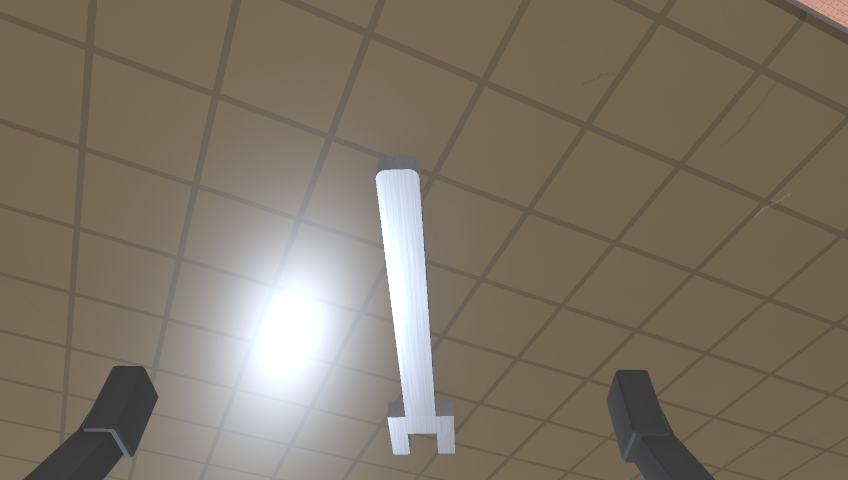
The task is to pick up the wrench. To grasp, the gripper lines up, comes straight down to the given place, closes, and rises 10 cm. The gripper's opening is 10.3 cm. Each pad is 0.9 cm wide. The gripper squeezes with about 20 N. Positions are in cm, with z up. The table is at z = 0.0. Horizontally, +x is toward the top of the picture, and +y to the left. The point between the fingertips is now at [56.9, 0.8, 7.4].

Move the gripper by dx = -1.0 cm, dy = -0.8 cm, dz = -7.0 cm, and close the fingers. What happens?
It's held firmly, and lifts cleanly.

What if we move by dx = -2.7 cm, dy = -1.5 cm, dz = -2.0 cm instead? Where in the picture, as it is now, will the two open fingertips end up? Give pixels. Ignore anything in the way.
[259, 384] and [626, 387]

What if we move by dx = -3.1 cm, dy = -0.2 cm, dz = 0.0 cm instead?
[197, 455] and [594, 458]

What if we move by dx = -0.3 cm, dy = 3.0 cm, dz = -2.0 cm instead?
[67, 324] and [470, 327]

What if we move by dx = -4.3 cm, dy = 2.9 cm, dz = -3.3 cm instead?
[140, 378] and [465, 380]
